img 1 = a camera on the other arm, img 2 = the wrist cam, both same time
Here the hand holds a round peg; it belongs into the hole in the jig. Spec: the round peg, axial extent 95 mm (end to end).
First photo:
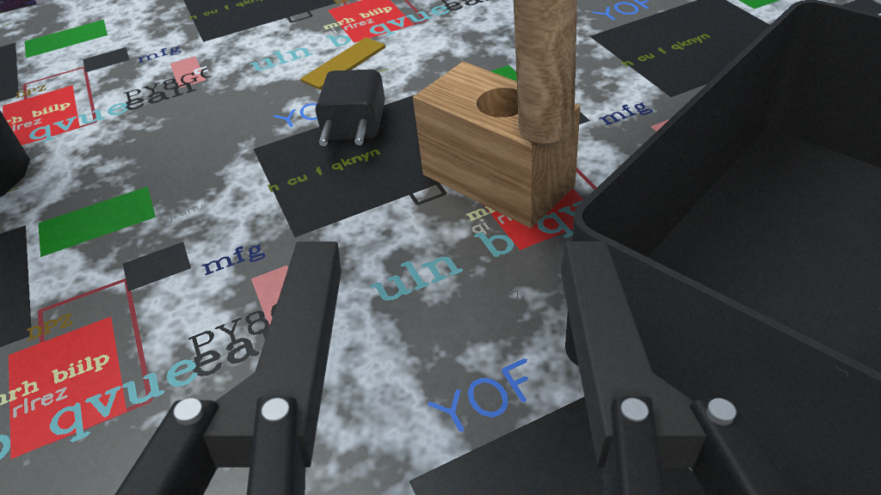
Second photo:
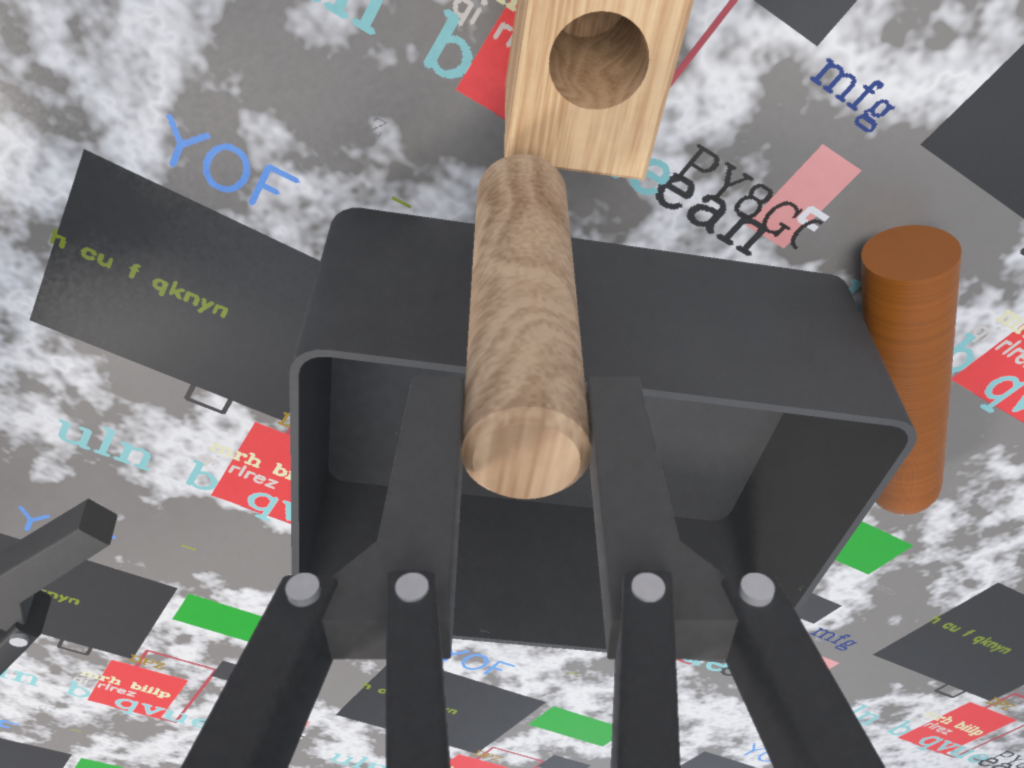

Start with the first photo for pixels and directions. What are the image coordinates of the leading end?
[546, 130]

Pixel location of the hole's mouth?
[502, 102]

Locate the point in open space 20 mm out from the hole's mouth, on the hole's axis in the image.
[501, 63]

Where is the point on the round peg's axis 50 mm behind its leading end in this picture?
[545, 17]

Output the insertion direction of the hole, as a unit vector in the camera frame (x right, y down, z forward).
[0.09, 0.70, 0.71]

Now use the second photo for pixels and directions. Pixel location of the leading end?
[521, 191]

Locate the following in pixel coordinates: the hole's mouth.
[598, 62]

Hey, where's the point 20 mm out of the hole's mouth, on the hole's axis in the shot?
[605, 100]

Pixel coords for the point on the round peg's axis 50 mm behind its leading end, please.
[523, 308]

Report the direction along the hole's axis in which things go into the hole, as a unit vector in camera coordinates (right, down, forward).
[0.00, -0.68, 0.73]

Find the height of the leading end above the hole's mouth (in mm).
6 mm

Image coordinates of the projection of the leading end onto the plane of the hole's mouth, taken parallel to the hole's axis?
[521, 179]

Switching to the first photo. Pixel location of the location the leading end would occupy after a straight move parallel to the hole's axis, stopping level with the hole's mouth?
[546, 142]

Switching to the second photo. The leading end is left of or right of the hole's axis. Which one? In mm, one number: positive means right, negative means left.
-21

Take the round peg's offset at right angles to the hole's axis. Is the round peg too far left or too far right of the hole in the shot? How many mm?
Left, 21 mm

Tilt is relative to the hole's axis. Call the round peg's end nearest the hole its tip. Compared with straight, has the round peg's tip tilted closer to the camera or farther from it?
Farther from the camera.

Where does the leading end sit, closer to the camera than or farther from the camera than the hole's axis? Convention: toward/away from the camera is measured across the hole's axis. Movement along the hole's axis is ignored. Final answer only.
farther

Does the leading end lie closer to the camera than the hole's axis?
no

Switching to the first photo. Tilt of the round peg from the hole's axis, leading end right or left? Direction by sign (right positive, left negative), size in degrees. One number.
2

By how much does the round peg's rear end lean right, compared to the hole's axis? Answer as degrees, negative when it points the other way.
-2
